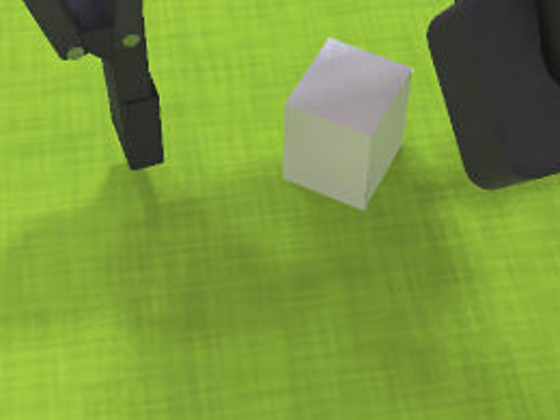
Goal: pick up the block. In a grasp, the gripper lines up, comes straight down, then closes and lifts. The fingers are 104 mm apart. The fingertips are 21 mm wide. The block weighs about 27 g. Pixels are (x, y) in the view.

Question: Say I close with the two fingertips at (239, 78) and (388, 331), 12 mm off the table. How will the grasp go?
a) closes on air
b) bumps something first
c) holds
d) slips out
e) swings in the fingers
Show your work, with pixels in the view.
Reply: Way in: clear.
The fingers overlap it by 23 mm from their tips.
They meet a corner or a slope.
That's too steep for friction to hold.
Answer: d
